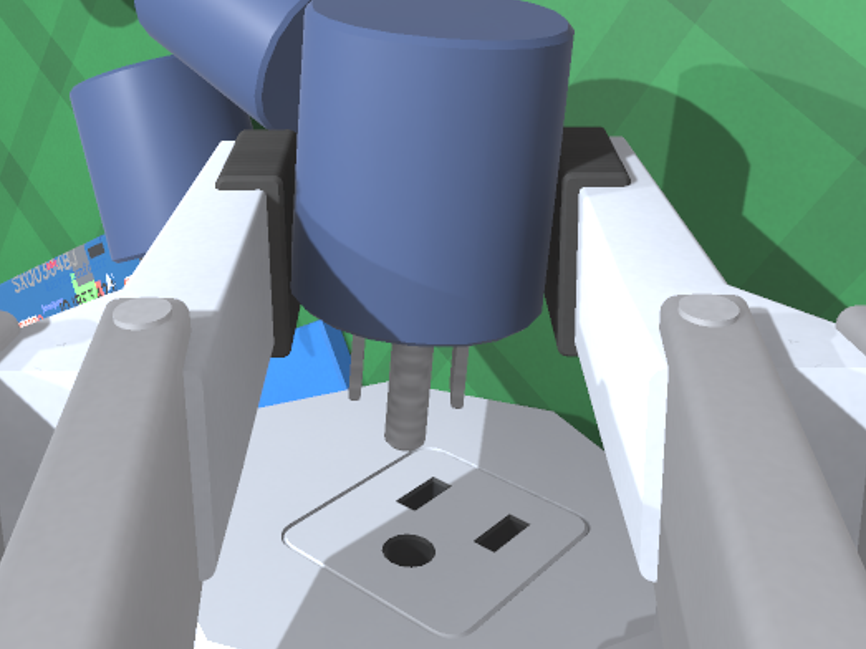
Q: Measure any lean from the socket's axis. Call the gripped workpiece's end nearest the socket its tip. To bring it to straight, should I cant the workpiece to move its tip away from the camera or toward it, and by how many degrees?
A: Tip toward the camera, 3°
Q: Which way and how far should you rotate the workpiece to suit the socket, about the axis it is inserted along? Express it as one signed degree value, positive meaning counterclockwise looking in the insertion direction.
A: -39°
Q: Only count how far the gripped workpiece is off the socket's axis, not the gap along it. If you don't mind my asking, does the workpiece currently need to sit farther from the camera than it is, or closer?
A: farther
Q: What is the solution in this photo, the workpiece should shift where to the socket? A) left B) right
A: B
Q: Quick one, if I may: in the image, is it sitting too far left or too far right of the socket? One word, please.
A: left
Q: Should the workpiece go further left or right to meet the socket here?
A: right
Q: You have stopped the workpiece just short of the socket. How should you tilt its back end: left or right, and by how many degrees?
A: Left, 2°
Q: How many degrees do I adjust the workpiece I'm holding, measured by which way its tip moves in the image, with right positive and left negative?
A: 2°
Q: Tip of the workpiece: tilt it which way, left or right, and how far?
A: 2° to the right
